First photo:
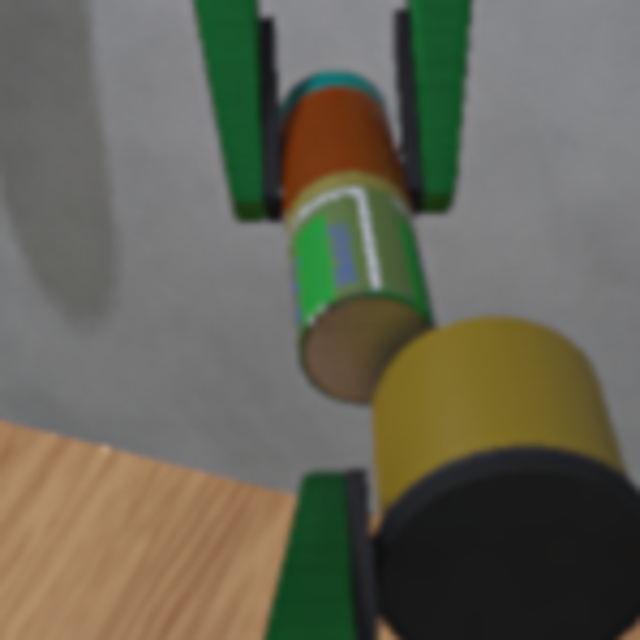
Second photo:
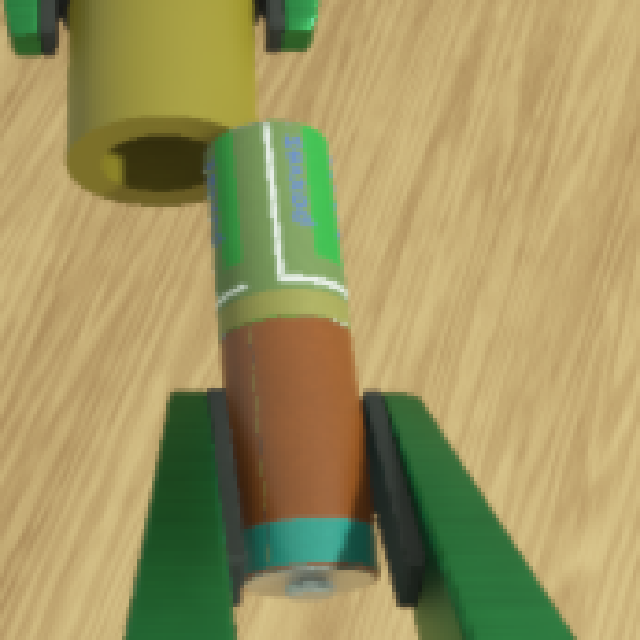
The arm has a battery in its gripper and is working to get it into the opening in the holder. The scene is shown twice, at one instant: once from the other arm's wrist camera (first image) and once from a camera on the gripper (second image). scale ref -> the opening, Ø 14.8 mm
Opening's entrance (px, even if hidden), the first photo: (486, 413)
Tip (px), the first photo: (369, 351)
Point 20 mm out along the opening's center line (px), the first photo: (467, 308)
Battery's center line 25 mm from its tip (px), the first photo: (349, 222)
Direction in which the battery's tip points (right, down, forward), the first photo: [0.04, 0.57, -0.82]
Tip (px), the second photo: (266, 150)
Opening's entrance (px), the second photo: (162, 164)
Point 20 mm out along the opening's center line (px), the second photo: (163, 318)
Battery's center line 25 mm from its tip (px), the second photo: (286, 351)
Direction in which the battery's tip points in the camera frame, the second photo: [-0.03, -0.90, 0.44]
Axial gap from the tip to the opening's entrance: 2 mm
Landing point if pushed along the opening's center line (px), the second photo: (265, 137)
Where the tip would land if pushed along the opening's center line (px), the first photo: (370, 361)

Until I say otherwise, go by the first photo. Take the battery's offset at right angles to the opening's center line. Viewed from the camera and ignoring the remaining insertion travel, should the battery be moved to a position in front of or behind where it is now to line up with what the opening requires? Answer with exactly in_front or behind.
behind

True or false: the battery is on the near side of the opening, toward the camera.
True

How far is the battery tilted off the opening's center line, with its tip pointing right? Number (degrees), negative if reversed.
+2

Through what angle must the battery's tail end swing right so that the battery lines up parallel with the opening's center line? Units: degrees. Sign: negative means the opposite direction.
+2

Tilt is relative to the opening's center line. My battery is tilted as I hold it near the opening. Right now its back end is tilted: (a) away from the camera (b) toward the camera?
b

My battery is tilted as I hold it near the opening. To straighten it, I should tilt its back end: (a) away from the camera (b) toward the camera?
a

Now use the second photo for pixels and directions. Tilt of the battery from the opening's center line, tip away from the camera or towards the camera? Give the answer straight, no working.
Away

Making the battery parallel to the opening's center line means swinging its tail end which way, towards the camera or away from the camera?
Away
